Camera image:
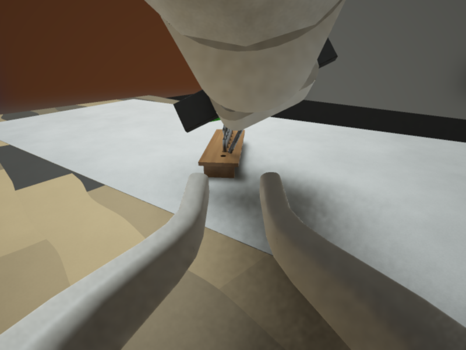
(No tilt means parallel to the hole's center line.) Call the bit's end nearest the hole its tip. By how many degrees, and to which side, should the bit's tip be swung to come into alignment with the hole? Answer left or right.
26 degrees, right
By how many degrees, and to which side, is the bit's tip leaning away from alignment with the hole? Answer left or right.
26 degrees, left
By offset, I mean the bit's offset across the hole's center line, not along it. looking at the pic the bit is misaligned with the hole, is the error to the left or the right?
to the right
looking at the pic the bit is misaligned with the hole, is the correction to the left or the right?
to the left
